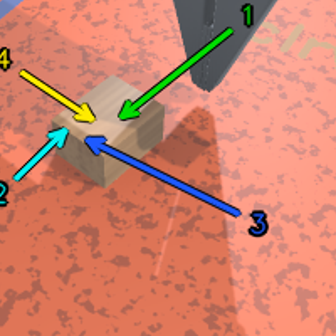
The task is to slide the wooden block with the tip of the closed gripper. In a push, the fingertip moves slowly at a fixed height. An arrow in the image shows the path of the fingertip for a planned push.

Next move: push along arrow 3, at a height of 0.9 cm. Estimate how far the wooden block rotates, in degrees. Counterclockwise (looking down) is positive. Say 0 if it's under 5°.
-41
